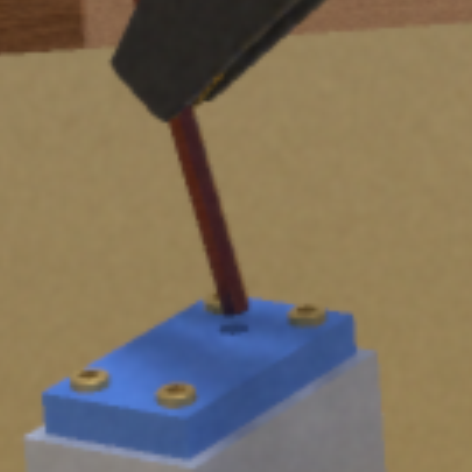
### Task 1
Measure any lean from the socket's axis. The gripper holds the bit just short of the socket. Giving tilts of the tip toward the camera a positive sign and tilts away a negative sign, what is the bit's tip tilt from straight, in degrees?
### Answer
+8.8°
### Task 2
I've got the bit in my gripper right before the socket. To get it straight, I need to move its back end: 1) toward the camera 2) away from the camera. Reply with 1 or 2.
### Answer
1
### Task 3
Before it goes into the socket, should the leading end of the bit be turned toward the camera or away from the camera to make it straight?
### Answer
away
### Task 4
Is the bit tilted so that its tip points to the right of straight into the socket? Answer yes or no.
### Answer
yes
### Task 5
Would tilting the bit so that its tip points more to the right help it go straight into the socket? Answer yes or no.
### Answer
no
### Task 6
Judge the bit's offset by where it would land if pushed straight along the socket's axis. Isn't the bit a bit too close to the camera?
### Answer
No
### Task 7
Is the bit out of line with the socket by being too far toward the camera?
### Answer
No
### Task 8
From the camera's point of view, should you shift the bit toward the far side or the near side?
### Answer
The near side
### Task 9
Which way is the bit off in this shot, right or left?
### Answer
It's off to the right.
